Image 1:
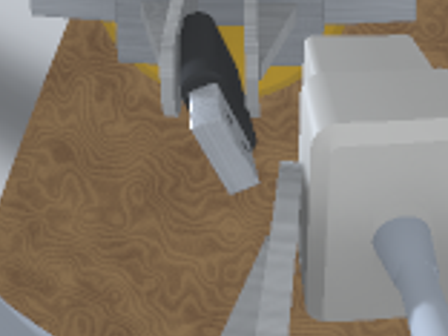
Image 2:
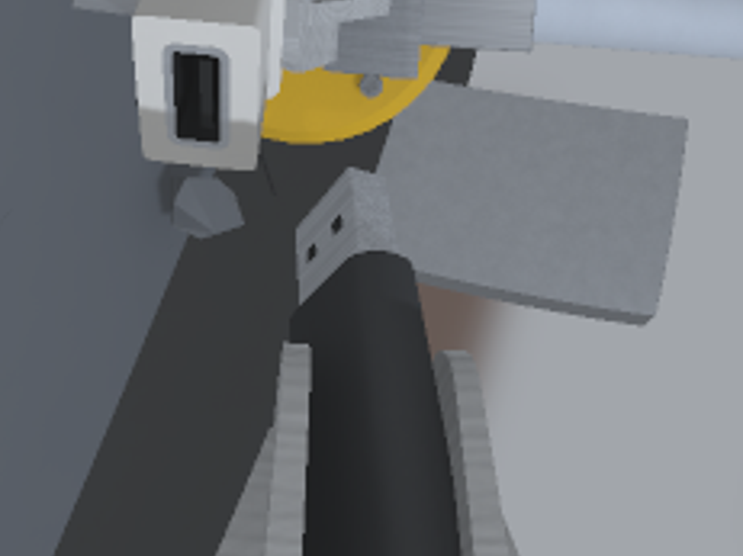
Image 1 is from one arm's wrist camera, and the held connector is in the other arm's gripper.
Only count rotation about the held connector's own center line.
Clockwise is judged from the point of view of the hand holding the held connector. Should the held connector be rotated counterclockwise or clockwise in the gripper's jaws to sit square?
Counterclockwise
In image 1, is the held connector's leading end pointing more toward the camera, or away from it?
Toward
